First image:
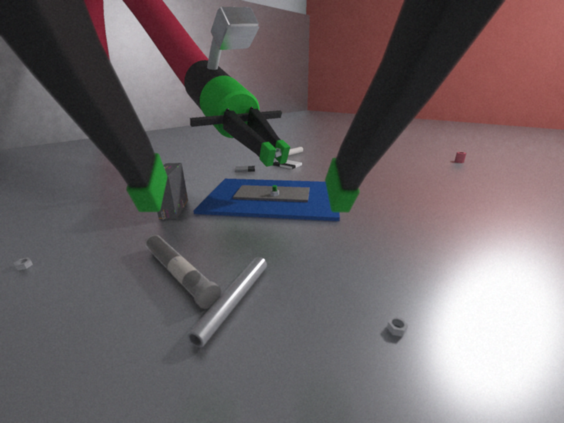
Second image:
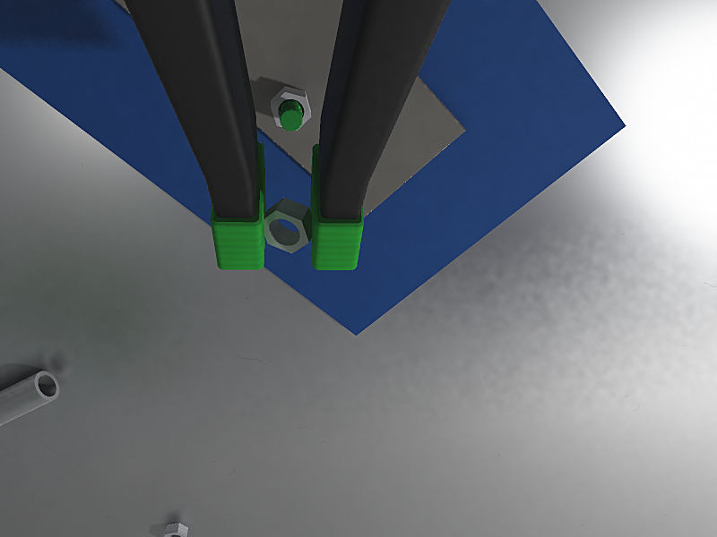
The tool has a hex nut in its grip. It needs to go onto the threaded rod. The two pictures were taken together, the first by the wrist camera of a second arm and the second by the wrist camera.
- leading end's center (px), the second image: (292, 218)
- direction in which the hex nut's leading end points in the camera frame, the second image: [0.25, -0.64, 0.73]
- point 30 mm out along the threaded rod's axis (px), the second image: (291, 171)

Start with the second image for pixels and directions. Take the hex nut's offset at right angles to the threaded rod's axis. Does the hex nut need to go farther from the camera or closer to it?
Closer to the camera, by 7 mm.

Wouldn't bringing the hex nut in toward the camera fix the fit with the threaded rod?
Yes
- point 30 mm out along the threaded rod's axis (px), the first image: (273, 161)
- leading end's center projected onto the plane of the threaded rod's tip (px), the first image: (277, 187)
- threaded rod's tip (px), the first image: (274, 185)
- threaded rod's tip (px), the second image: (291, 120)
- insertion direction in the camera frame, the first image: [0.01, 0.90, 0.43]
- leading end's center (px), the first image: (277, 154)
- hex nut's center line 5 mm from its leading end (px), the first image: (276, 150)
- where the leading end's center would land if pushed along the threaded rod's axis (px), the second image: (291, 144)
